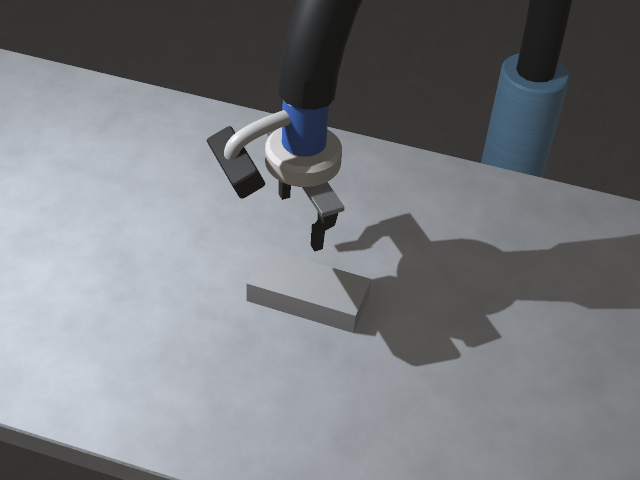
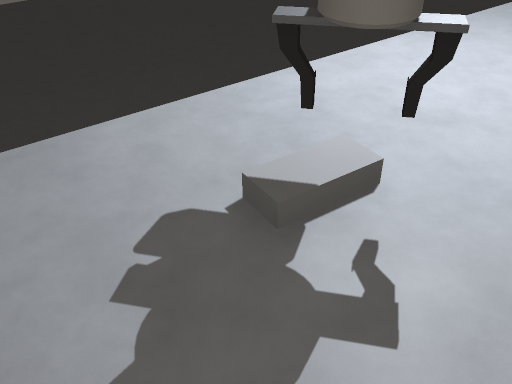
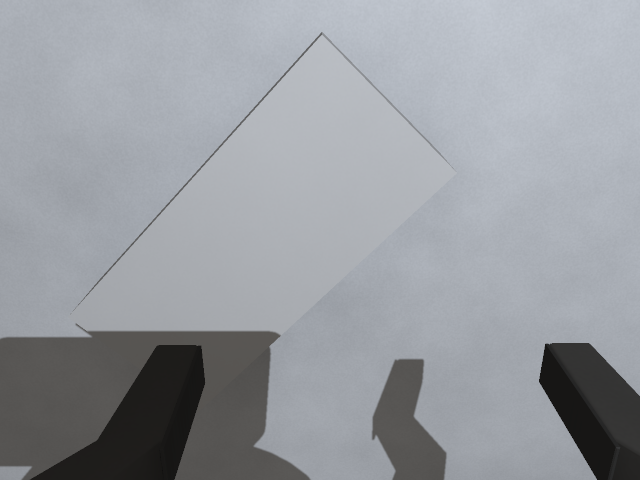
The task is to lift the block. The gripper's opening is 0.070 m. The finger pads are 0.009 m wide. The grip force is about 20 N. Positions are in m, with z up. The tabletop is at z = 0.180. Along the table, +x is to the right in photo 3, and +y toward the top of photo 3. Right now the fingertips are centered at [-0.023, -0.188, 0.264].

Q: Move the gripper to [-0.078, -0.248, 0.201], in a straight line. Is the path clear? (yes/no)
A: yes

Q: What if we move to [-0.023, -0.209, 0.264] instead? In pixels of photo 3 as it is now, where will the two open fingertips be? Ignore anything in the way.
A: [210, 442] and [527, 441]

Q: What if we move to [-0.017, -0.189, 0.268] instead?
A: [230, 377] and [577, 375]

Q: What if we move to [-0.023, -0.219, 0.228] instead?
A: [236, 379] and [479, 378]

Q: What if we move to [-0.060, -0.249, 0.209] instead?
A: [141, 419] and [345, 418]

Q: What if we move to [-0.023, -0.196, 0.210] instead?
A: [241, 282] and [471, 281]

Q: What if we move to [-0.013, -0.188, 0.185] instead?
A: [278, 228] and [484, 227]
